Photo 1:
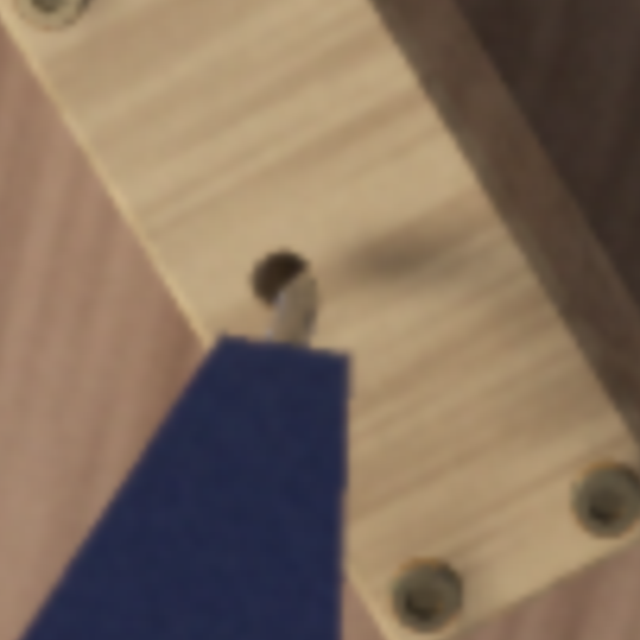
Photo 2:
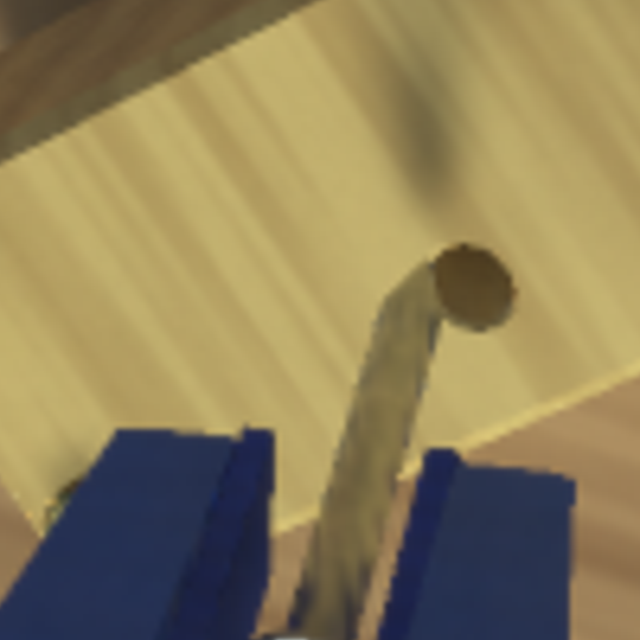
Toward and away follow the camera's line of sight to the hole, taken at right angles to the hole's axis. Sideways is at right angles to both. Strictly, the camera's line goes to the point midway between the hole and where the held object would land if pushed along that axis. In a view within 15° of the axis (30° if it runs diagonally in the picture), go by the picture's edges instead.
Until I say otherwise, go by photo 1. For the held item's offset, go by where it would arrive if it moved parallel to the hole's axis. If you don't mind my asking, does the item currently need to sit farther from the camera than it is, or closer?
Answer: farther
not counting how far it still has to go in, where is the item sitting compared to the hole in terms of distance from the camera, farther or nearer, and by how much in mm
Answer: nearer, 2.5 mm
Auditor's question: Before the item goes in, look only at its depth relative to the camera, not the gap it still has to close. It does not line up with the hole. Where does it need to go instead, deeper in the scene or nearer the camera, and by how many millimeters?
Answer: Deeper in the scene, 2.5 mm
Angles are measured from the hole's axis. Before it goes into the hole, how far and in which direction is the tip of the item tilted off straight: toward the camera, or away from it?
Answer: 11° toward the camera
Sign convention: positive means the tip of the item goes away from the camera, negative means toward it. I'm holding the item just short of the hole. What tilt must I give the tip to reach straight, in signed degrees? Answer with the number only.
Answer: 11
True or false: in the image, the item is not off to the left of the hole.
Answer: True
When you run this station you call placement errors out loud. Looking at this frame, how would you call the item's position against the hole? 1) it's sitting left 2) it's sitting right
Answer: 2
